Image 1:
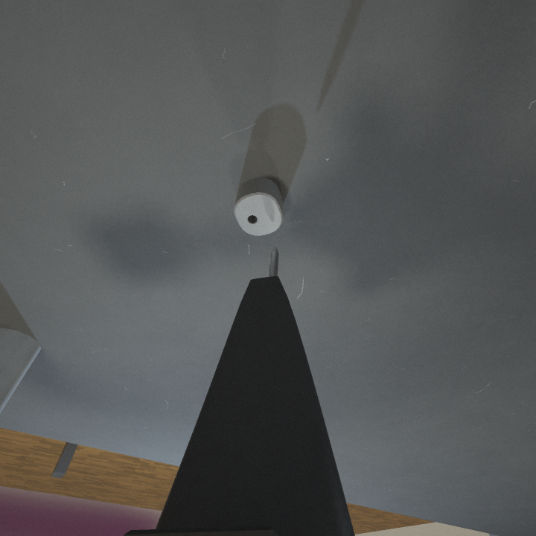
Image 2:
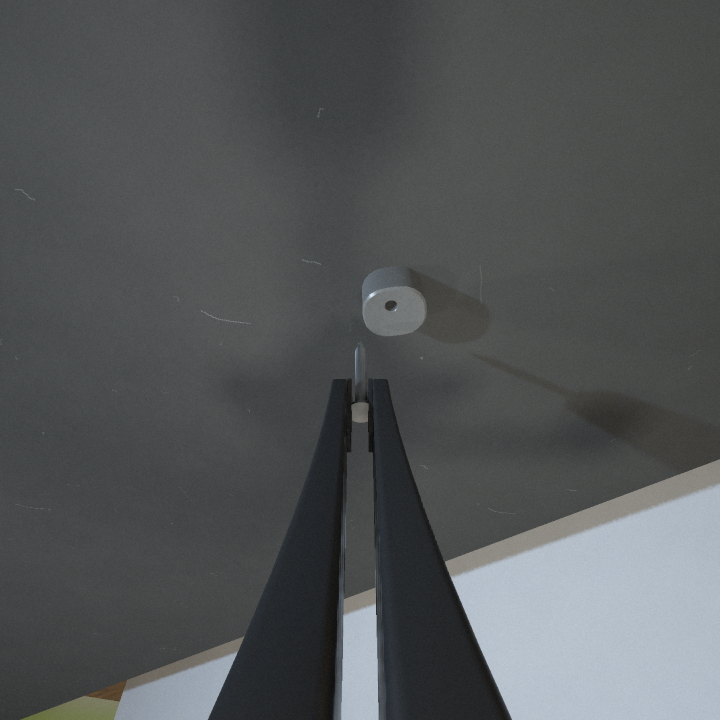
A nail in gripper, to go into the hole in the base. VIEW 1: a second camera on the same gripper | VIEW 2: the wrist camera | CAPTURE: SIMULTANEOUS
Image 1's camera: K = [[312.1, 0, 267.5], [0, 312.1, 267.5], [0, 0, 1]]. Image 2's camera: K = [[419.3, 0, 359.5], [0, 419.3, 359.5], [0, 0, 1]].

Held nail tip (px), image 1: (275, 247)
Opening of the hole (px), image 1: (252, 219)
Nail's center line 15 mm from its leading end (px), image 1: (273, 267)
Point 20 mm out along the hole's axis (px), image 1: (249, 243)
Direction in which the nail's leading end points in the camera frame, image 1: [0.07, -0.68, 0.73]
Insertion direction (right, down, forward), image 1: [0.02, -0.68, 0.74]
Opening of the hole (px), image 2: (391, 306)
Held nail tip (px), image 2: (360, 341)
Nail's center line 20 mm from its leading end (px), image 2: (360, 375)
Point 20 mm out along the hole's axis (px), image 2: (394, 337)
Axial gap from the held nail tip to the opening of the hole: 9.7 mm
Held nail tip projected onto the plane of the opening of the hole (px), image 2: (360, 326)
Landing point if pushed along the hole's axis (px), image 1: (275, 235)
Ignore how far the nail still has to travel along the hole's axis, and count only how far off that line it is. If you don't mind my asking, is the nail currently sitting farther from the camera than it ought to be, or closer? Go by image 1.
farther
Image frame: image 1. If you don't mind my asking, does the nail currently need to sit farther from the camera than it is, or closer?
closer
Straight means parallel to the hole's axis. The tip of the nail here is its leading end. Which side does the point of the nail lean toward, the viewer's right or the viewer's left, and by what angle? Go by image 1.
The viewer's right, 3°
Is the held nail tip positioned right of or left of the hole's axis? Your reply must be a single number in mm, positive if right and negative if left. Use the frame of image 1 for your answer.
12.5
